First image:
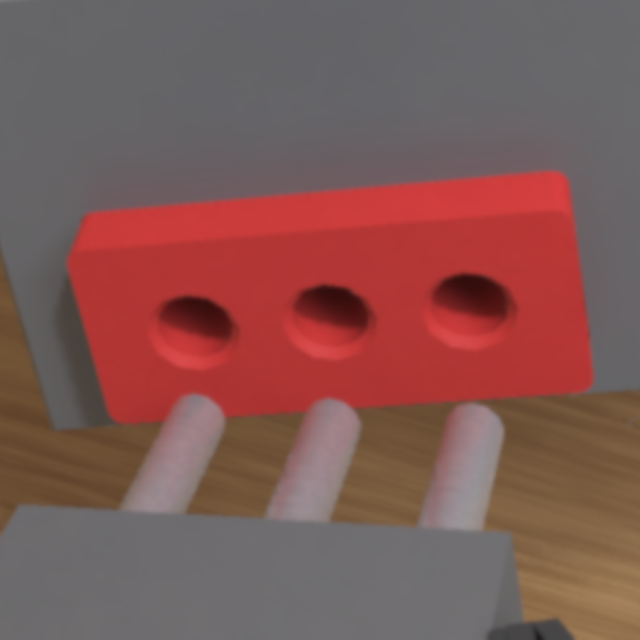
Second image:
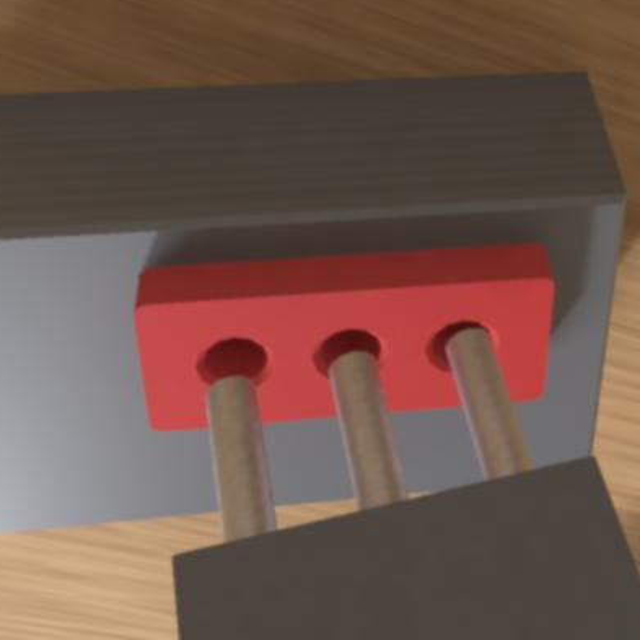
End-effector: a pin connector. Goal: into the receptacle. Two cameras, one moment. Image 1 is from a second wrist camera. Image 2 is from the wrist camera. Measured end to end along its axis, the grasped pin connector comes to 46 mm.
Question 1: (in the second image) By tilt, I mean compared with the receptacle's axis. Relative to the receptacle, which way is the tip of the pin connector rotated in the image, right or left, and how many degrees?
Left, 9 degrees
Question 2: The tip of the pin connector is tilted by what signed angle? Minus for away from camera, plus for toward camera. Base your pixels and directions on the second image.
+7°
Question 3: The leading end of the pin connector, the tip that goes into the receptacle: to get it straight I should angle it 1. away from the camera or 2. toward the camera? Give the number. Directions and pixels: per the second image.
1
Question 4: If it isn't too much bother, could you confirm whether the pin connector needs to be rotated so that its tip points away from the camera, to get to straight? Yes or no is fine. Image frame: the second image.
Yes
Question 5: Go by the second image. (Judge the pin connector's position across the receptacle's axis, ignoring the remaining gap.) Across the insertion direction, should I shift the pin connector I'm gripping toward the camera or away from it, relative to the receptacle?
I should shift it away from the camera.
